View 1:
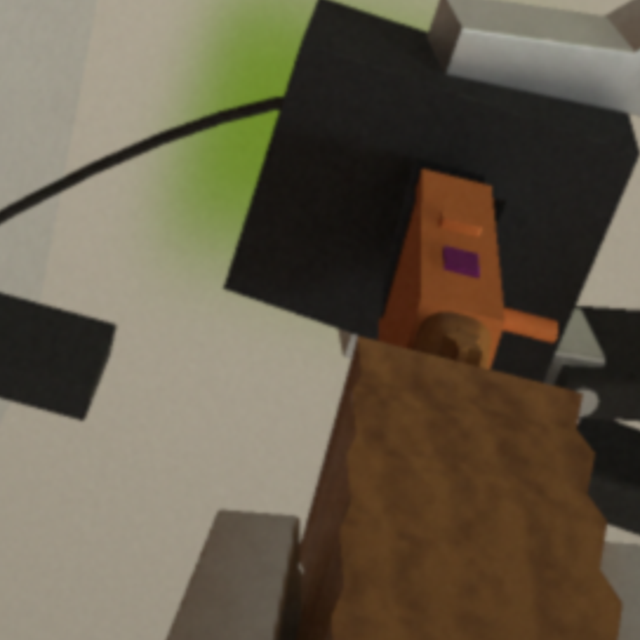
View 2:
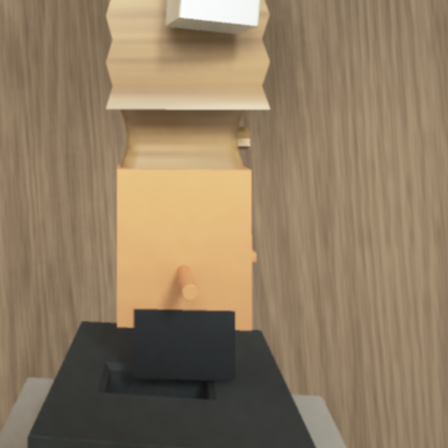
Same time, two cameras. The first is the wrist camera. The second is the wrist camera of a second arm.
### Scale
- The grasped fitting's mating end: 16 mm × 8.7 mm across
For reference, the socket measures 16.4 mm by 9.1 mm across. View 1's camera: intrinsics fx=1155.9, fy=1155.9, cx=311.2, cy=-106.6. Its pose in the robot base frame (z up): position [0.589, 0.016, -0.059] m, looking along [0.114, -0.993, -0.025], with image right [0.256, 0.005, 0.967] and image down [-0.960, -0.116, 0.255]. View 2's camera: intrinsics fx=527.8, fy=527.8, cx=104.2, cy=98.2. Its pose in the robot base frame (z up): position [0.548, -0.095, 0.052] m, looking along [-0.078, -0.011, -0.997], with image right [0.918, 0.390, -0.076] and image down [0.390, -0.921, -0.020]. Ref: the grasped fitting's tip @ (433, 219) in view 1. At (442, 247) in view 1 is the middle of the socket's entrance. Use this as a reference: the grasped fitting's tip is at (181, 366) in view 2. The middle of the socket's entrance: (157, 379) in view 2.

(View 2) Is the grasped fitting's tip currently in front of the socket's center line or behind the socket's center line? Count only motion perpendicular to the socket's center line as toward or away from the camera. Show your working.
View 2: tip at (181, 366), socket at (157, 379)
View 1: tip at (433, 219), socket at (442, 247)
Let g be the gap along the axis, d the offset away from view 2's camera, and s the offset to the right in view 2
s ≈ 4.0 mm
In view 2 it looks 2.1 mm out along the axis: 0.91 g + 0.41 d - 0.01 s = 2.1
In view 1 it looks -1.3 mm across the axis (right is positive): -0.96 d + 0.26 s = -1.3
Solving: g = 1.3 mm, d = 2.4 mm
Final answer: behind
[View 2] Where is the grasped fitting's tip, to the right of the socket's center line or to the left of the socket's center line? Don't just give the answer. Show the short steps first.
Tip at (181, 366), socket at (157, 379)
Gap along the axis ≈ 1.2 mm
Pushed straight in, it lands at (181, 374)
Its miss has a component of 24.7 px to the right
Scale that way ≈ 6.15 px/mm
Offset = 24.7 / 6.15 = 4.0 mm
Final answer: right
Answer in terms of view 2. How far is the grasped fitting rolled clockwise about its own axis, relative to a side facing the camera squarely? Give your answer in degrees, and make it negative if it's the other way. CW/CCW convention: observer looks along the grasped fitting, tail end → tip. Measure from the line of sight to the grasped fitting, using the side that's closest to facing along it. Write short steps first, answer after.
Across its tip, its midline runs from (135, 365) to (228, 368)
Square to the camera, that would run from (136, 363) to (228, 370)
So it's rolled about 5° anticlockwise
Final answer: -5
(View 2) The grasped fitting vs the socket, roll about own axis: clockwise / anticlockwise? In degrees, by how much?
anticlockwise, 4 degrees
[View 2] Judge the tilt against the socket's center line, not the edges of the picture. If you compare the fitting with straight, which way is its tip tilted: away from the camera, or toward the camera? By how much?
Away from the camera, 3 degrees
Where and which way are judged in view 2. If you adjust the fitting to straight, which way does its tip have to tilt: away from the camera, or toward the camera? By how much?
Toward the camera, 3 degrees
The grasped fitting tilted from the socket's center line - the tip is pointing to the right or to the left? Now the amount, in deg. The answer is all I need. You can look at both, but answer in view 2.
0 degrees
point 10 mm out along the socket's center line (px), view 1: (439, 293)
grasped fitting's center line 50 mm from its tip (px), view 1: (435, 540)
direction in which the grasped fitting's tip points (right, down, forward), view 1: [0.10, -0.27, 0.96]
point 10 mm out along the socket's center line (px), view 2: (157, 316)
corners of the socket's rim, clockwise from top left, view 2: (110, 364), (206, 370), (210, 396), (103, 389)
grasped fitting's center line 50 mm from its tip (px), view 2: (181, 66)
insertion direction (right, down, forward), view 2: [-0.01, 1.00, -0.07]
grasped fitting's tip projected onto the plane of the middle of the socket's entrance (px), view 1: (434, 214)
